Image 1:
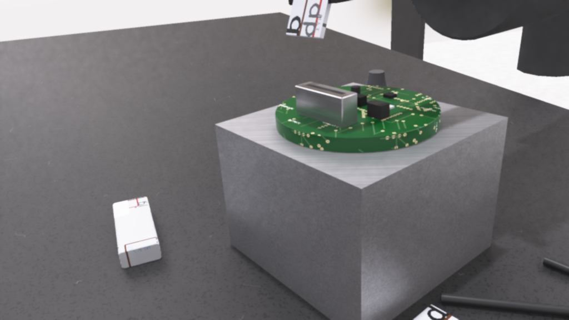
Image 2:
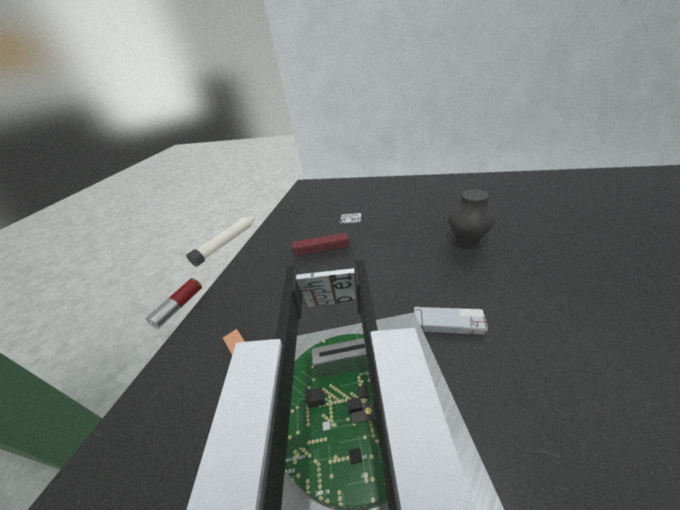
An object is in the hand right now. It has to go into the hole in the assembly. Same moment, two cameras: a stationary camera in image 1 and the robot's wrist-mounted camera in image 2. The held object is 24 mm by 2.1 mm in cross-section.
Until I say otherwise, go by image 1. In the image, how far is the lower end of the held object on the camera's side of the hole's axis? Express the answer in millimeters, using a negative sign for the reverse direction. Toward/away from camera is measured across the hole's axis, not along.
8
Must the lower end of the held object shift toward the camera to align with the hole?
No
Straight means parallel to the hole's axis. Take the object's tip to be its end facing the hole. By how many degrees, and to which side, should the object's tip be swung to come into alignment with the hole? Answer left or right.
15.4 degrees, right
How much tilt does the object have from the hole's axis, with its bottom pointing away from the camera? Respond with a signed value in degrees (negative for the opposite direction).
-15.5
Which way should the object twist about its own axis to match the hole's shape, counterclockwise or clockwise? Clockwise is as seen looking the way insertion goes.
Counterclockwise
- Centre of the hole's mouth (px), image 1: (324, 89)
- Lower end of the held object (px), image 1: (303, 36)
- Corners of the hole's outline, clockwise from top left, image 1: (305, 85), (309, 83), (346, 93), (341, 94)
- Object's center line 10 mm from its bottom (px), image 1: (309, 12)
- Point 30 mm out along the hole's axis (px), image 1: (322, 21)
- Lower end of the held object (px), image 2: (331, 302)
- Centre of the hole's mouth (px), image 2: (341, 350)
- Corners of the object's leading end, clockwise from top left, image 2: (308, 302), (355, 297), (355, 301), (308, 306)
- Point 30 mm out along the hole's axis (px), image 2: (333, 313)
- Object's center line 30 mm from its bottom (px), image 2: (325, 275)
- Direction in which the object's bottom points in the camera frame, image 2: [0.06, 0.51, 0.86]
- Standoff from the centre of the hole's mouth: 25 mm
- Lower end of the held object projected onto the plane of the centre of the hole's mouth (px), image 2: (338, 332)
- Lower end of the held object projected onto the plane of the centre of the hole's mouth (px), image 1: (306, 94)
